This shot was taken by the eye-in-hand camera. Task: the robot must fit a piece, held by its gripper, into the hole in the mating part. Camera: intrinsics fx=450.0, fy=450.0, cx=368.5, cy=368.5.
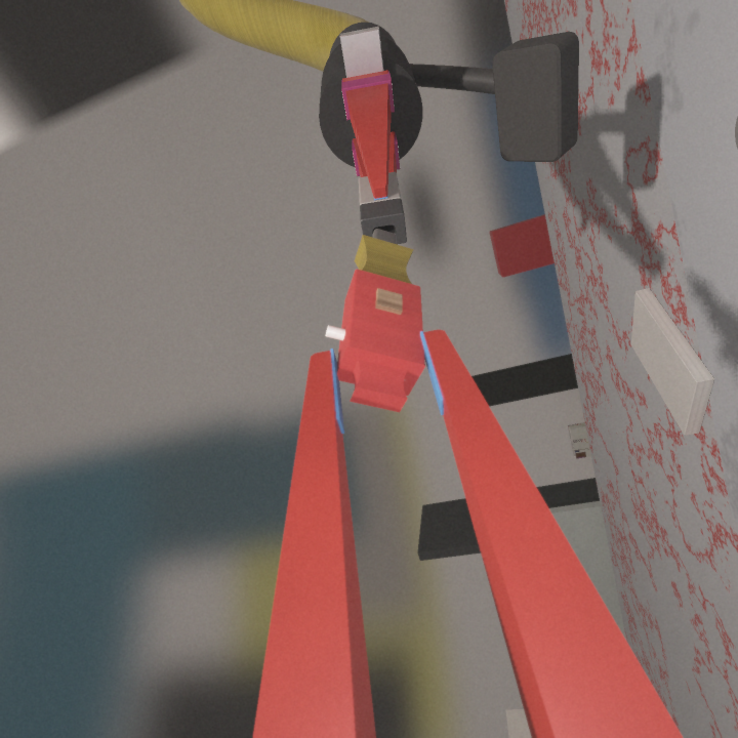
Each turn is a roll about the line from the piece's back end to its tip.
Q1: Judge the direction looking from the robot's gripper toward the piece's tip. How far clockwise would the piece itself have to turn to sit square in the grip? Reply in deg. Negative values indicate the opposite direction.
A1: -25.4

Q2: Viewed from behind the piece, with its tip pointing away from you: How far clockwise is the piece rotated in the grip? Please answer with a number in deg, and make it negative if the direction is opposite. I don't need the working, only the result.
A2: 25.4
